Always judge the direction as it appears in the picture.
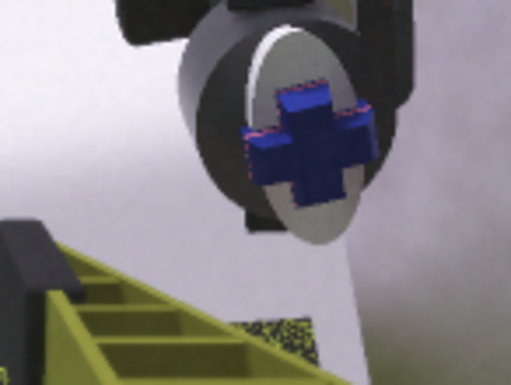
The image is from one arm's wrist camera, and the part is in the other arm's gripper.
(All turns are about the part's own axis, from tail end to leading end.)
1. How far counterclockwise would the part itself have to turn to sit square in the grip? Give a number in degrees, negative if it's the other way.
-5
